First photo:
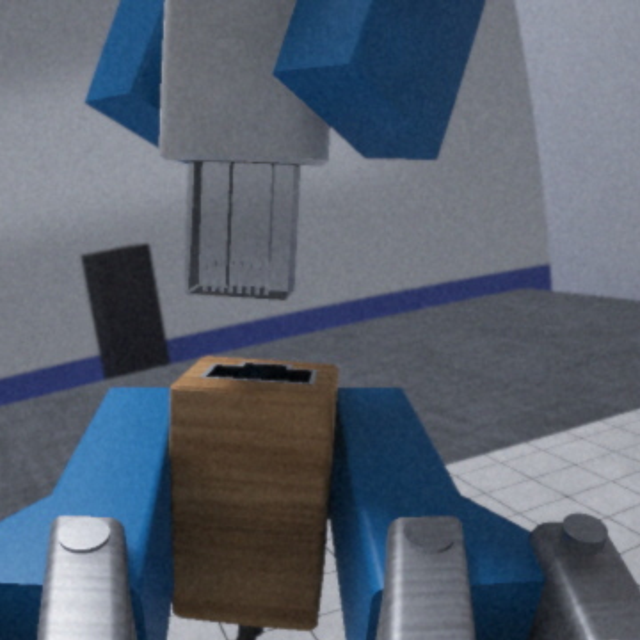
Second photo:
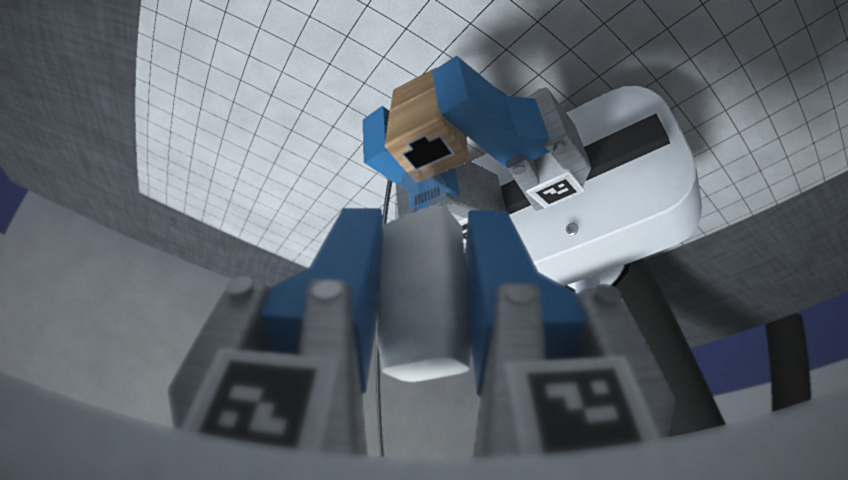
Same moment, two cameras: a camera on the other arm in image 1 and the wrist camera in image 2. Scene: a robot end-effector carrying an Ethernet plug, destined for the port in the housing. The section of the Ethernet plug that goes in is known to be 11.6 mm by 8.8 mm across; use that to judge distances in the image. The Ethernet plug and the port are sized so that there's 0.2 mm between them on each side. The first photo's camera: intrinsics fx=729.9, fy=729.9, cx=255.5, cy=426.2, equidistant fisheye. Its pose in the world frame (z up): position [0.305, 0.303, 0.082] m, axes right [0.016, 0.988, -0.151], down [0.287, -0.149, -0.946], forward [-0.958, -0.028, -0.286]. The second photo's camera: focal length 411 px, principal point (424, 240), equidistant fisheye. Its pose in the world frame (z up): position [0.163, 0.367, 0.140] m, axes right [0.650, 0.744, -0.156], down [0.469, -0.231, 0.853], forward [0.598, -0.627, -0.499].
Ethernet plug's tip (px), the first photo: (240, 292)
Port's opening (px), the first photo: (260, 373)
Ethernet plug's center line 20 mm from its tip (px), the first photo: (247, 118)
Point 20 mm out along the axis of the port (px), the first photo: (266, 203)
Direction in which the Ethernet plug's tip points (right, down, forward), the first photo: [-0.04, 0.94, 0.34]
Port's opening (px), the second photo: (427, 153)
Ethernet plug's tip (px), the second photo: (420, 182)
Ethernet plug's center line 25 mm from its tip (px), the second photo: (422, 262)
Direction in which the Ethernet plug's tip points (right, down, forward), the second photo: [-0.02, -0.82, 0.57]
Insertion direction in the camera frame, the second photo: [0.02, -0.80, 0.61]
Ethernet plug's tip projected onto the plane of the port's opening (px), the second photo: (421, 158)
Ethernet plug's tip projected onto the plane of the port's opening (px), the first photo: (238, 373)

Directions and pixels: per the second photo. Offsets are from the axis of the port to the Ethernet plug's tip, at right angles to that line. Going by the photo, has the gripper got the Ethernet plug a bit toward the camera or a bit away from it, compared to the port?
A bit away from the camera, 2.1 mm.

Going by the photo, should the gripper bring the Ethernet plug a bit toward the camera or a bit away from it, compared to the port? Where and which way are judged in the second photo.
A bit toward the camera, 2.1 mm.

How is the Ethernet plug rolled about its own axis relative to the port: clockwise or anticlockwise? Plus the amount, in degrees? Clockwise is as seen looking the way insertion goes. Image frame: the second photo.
Clockwise, 1.6 deg

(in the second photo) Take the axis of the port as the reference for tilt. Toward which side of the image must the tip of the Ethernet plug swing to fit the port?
Right

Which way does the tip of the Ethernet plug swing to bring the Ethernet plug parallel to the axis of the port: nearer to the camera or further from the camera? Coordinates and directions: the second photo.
Further

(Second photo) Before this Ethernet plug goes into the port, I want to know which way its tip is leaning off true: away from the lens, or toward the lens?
Toward the lens
